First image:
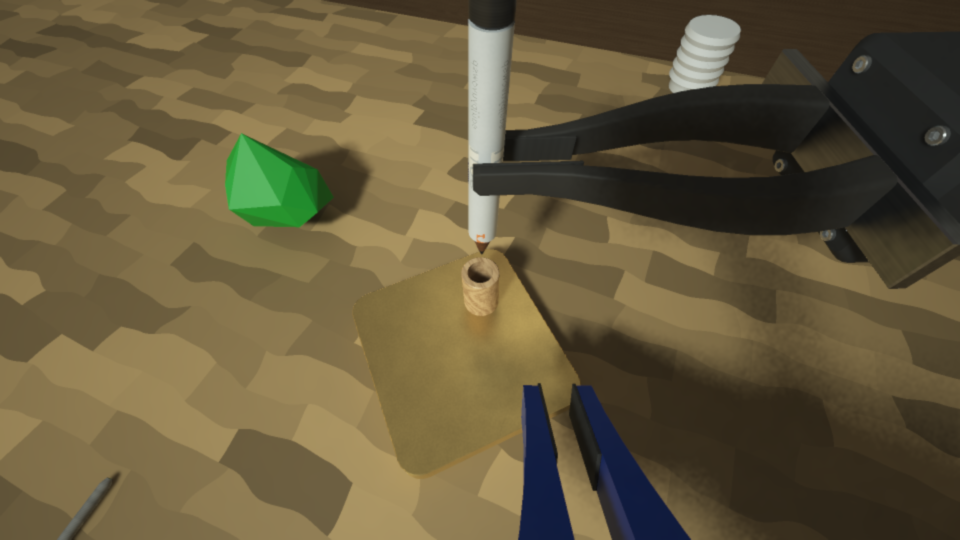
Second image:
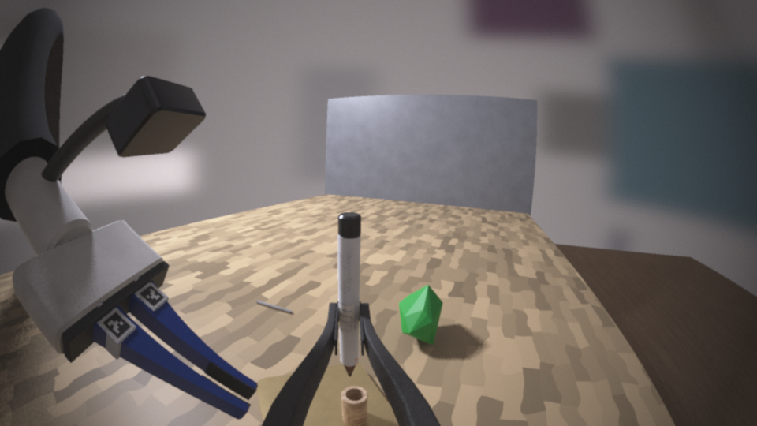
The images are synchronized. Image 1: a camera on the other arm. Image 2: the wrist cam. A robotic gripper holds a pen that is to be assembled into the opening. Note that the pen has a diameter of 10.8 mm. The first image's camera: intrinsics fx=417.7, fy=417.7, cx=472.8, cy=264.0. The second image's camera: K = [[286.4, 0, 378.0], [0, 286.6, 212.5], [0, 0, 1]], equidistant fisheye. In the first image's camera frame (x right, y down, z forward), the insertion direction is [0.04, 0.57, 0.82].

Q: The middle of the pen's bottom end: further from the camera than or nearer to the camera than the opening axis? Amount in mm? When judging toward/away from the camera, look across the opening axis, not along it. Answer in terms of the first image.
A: Nearer, 2.8 mm
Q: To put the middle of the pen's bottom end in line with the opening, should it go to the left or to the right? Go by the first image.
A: Left
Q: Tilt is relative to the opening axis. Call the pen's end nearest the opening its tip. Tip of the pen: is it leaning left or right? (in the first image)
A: Left.
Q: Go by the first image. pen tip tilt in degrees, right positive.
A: -3
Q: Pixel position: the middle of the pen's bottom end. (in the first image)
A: (481, 253)
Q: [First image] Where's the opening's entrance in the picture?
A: (480, 272)
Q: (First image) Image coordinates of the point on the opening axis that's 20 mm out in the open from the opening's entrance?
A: (479, 244)
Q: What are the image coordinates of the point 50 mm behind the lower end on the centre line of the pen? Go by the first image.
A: (485, 157)
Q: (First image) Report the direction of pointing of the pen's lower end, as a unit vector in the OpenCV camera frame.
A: [-0.01, 0.57, 0.82]
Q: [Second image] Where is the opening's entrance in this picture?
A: (354, 394)
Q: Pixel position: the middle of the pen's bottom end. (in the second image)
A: (349, 376)
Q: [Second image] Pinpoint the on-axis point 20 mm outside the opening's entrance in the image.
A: (354, 372)
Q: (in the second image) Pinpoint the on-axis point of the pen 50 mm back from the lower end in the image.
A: (349, 309)
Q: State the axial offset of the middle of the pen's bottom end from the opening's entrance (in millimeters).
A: 17.9 mm
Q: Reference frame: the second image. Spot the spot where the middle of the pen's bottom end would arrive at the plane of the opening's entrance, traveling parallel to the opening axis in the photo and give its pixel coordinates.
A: (350, 395)
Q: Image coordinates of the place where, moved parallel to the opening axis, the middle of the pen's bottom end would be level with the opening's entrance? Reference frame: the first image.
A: (482, 277)
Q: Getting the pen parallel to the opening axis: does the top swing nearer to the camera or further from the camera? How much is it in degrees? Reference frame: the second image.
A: Further, 3°
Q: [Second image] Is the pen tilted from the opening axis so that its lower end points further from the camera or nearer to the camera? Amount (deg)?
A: Further, 3°
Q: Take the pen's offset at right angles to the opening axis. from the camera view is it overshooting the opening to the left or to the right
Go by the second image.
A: to the left
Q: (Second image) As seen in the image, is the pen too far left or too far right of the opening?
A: Too far left
